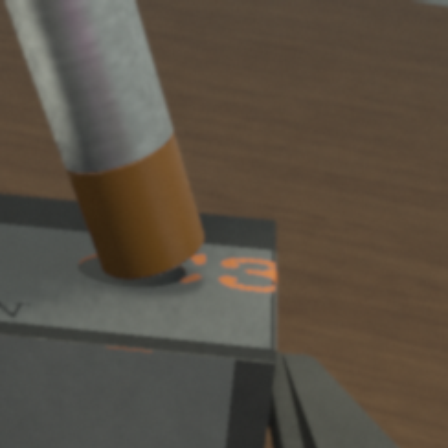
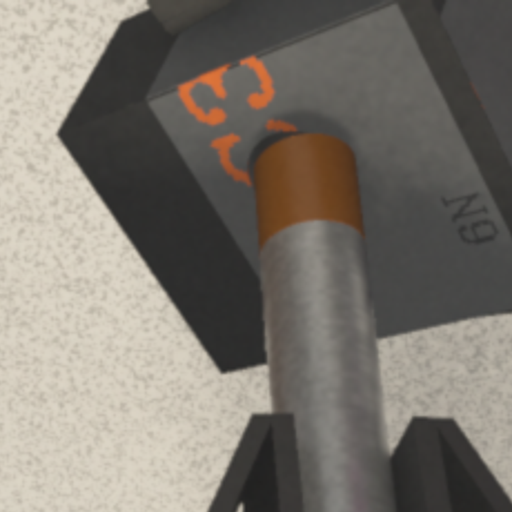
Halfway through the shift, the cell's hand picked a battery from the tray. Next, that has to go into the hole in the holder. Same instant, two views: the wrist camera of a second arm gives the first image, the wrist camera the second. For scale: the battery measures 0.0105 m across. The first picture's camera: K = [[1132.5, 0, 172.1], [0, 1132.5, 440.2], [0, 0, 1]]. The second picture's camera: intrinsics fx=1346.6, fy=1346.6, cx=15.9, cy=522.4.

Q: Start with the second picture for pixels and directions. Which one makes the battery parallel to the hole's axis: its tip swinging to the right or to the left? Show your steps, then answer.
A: Tip at (304, 165)
30 mm back along its center line: (327, 413)
If it were straight, that would be at (224, 364)
The difference has a component of 116.0 px to the right
At about 10.78 px/mm, that's 116.0 / 10.78 = 10.8 mm
Its rear end leans asin(10.8 / 30) = 21° that way, so its tip points to the left
=> Right
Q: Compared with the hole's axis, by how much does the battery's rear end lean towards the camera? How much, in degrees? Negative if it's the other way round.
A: -7
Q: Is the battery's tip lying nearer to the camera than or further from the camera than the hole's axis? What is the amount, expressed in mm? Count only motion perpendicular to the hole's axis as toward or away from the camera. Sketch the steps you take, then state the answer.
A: The second picture: tip at (304, 165), hole at (297, 174)
The first picture: tip at (153, 254), hole at (132, 269)
Let g be the gap along the axis, d the offset away from the second picture's camera, and s the offset to the right in the second picture
s ≈ 0.4 mm
In the second picture it looks -1.1 mm out along the axis: 0.63 g + 0.77 d = -1.1
In the first picture it looks 1.5 mm out along the axis: 0.95 g + 0.24 d - 0.2 s = 1.5
Solving: g = 2.6 mm, d = -3.5 mm
=> 3.5 mm nearer
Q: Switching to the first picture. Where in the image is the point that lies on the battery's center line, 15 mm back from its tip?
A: (105, 108)
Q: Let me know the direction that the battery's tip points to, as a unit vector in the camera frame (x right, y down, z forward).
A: [0.28, 0.78, 0.55]
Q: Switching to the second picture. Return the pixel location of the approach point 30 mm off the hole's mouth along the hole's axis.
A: (218, 367)
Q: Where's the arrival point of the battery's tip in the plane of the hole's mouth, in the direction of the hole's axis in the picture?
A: (310, 150)
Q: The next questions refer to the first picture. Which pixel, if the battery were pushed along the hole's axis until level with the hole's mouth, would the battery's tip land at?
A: (151, 279)
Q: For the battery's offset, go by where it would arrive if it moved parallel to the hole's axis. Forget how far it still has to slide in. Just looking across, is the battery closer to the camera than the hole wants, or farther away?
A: closer
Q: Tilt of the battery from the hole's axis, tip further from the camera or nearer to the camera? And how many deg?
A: 9° further
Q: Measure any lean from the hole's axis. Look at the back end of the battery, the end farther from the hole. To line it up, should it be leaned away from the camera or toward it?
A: Away
